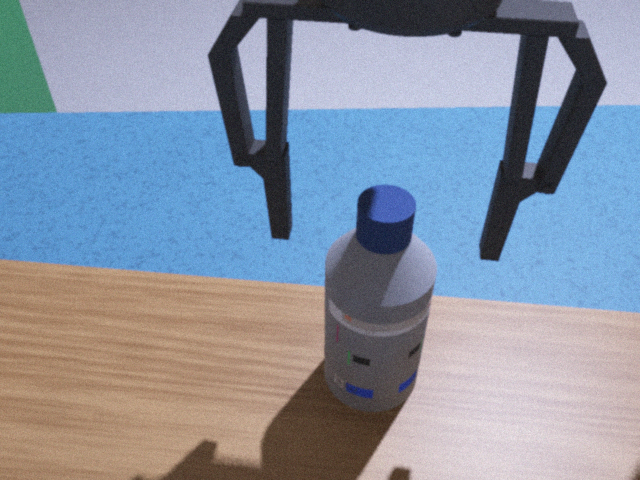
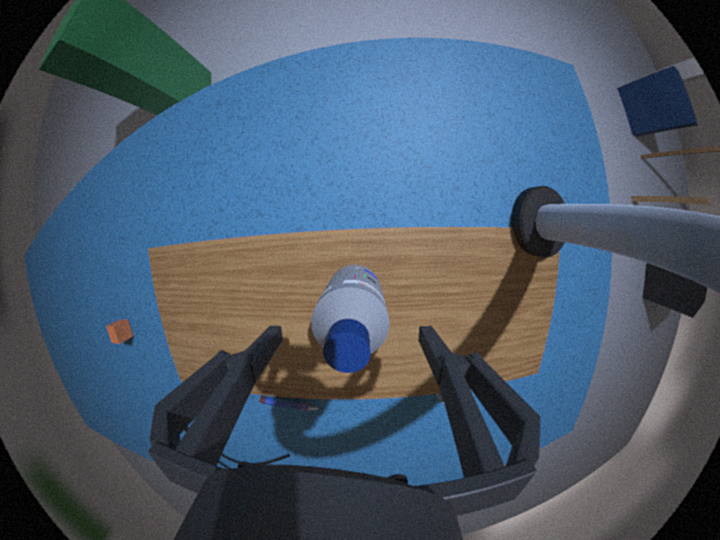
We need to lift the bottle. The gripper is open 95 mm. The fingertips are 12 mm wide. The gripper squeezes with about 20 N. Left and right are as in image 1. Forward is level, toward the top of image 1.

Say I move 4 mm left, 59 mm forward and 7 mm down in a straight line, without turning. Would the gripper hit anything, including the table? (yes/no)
no
